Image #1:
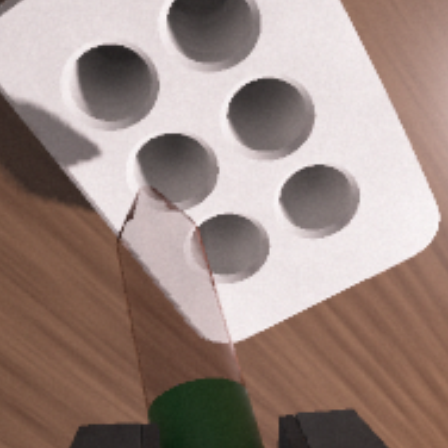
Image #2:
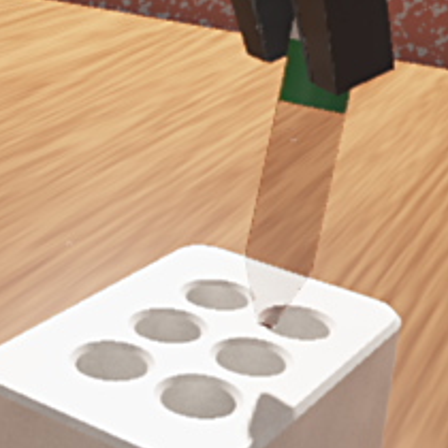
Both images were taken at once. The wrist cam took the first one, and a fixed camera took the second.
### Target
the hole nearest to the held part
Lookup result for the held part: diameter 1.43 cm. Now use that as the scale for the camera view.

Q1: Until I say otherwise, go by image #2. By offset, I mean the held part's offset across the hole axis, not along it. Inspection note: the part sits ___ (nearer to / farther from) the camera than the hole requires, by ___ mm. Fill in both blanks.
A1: Nearer to, 4.5 mm

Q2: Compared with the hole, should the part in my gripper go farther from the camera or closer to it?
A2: It should go farther from the camera.

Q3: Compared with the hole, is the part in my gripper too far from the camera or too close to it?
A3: It's too close to the camera.

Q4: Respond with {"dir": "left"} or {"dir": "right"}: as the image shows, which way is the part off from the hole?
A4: {"dir": "right"}

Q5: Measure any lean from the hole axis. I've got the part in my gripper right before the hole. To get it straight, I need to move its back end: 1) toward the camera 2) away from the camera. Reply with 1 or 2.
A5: 1

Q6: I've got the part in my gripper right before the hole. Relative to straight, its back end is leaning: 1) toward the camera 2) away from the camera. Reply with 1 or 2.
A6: 2

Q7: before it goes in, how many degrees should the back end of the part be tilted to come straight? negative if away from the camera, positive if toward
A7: +14°

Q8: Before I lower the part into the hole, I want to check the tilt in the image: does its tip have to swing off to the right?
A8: Yes
